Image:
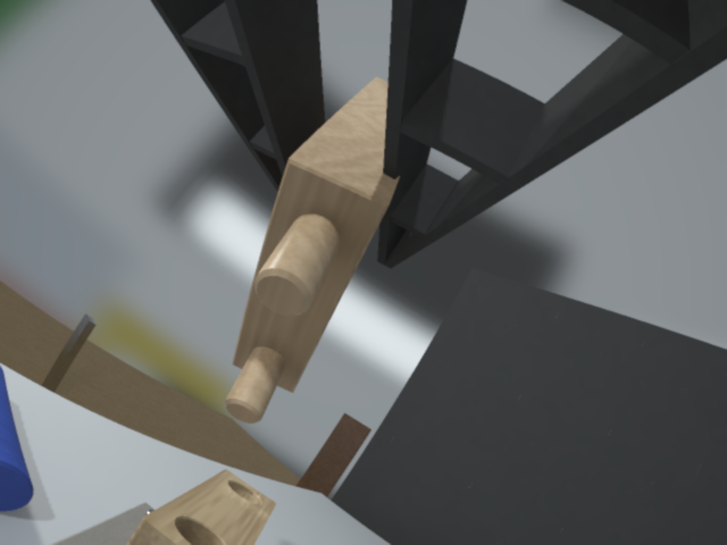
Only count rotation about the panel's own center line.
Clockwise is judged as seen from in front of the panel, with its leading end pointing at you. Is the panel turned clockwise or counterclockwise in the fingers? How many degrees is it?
clockwise, 5°
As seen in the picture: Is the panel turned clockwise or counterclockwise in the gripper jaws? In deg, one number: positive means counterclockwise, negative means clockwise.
-5
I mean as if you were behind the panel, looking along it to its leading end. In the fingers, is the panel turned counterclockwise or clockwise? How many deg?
counterclockwise, 5°
